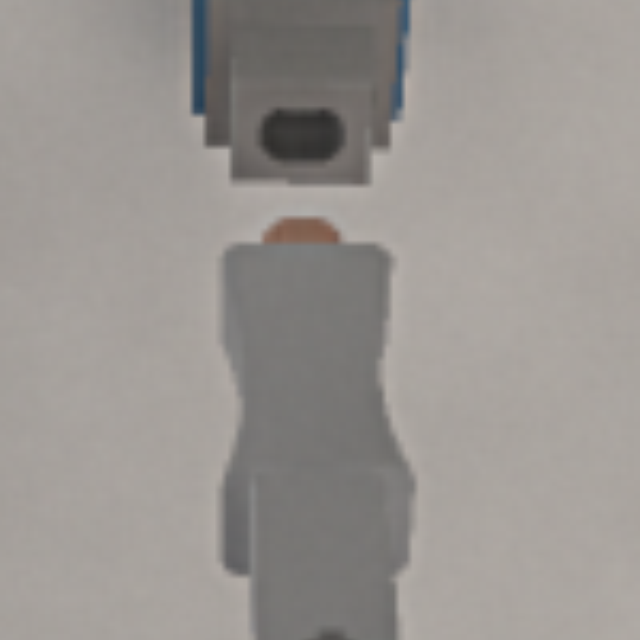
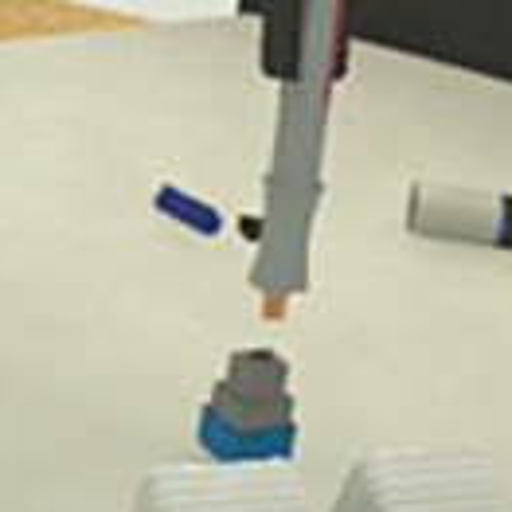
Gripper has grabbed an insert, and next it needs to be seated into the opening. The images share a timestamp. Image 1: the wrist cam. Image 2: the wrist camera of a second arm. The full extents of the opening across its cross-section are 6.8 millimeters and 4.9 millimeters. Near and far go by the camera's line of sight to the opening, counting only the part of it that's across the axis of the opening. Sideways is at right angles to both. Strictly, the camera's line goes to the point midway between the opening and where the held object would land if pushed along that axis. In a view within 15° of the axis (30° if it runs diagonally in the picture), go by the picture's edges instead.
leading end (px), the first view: x=301, y=240
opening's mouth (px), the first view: x=302, y=135
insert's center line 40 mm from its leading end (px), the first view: x=321, y=598
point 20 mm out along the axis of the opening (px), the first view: x=305, y=288
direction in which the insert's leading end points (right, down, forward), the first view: [0.00, -0.70, 0.72]
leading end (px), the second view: x=272, y=317
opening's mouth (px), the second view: x=260, y=356
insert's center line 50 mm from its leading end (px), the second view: x=304, y=100
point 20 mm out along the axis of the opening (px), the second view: x=273, y=277
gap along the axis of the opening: 11 mm
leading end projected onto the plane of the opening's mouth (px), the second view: x=265, y=361
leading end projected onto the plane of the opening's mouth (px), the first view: x=300, y=159

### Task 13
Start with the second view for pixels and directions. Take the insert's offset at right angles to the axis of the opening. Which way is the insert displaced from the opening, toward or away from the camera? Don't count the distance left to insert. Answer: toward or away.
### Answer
toward

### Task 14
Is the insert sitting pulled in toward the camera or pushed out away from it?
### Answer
Pulled in toward the camera, 2 mm.

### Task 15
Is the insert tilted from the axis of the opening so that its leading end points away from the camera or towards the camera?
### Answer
towards

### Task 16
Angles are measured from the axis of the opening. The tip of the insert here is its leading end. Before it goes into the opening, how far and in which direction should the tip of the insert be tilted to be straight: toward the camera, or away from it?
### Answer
1.6° away from the camera

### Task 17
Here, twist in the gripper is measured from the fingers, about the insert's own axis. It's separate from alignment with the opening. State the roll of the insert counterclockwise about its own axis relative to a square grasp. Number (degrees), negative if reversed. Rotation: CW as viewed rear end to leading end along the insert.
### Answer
0.0
